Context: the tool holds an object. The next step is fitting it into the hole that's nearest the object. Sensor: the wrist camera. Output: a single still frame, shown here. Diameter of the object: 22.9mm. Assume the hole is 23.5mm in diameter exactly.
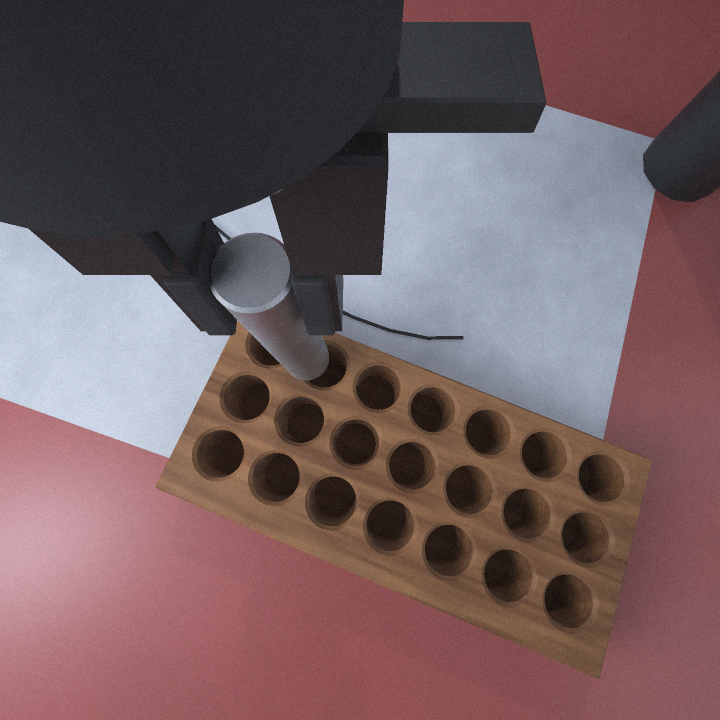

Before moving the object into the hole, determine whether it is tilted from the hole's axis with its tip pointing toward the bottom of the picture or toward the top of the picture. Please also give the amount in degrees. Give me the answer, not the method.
0°
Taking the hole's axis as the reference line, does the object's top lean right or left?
Left
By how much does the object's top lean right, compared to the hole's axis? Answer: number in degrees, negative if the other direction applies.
-2
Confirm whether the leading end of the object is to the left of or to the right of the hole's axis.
Left
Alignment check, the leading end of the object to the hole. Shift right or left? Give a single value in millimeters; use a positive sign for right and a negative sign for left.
8.5
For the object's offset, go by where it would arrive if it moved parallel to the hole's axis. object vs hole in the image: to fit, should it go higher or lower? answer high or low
low
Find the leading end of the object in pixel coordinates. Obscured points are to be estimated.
(307, 358)
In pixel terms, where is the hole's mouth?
(324, 364)
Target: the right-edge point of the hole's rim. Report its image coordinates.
(346, 365)
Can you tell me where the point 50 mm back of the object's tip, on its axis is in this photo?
(289, 331)
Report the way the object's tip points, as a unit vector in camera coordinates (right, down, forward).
[0.00, 0.22, 0.98]
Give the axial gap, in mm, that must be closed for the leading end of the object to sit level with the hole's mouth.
Hard to tell from nearly end-on: about 0 to 13 mm. A side view would help.
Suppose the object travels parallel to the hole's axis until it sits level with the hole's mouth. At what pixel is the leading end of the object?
(308, 361)
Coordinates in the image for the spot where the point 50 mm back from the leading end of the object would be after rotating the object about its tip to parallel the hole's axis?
(293, 332)
